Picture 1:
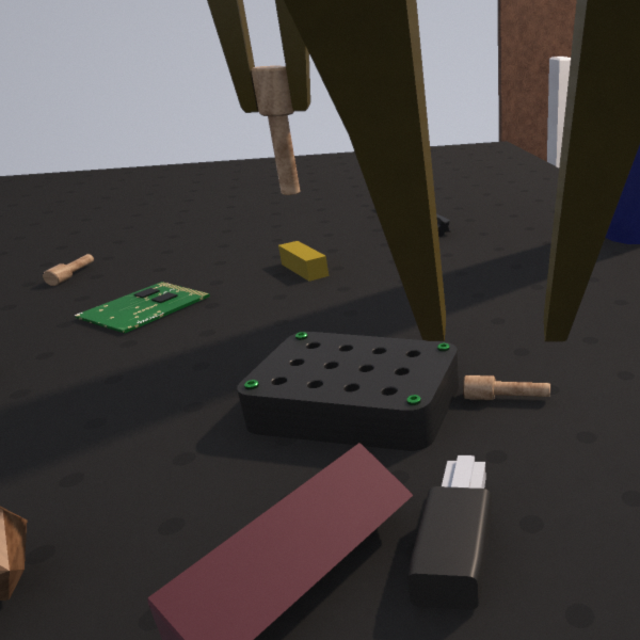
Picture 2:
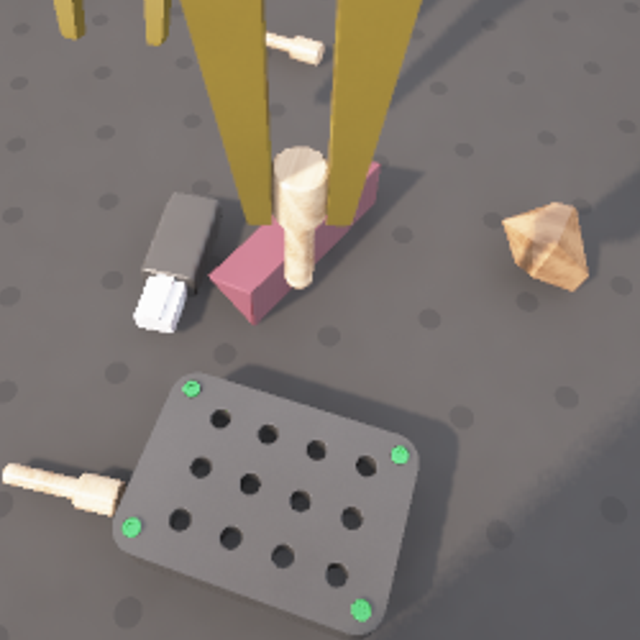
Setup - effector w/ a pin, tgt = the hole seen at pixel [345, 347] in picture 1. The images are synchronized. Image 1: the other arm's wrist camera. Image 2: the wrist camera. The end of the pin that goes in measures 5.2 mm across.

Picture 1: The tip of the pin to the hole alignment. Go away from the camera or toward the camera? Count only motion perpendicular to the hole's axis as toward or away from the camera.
Away

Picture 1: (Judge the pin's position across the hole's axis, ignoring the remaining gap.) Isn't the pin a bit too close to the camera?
Yes

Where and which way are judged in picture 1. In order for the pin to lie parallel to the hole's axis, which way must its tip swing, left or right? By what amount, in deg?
0°

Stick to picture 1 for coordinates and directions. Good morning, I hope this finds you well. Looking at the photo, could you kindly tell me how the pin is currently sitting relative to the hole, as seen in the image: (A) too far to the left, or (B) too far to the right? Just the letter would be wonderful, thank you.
A

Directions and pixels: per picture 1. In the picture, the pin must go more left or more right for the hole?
More right

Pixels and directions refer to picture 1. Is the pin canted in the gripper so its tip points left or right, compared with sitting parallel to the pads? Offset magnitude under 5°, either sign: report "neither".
neither

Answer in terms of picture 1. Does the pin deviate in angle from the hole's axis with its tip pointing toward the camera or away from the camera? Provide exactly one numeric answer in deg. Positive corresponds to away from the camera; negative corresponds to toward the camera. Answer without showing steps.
1
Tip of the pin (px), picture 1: (290, 192)
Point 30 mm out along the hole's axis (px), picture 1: (335, 275)
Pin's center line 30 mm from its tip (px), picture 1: (271, 78)
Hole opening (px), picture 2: (283, 555)
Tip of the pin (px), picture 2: (299, 277)
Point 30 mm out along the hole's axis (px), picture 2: (281, 528)
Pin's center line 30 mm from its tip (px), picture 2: (299, 177)
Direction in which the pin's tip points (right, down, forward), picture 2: [-0.01, 0.58, 0.82]
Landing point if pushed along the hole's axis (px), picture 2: (298, 407)
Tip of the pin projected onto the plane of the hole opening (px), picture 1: (325, 400)

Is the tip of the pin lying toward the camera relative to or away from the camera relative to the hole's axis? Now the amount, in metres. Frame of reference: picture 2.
Away, 0.0372 m

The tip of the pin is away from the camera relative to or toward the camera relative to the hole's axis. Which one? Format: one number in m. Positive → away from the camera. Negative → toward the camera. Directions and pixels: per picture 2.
0.0372
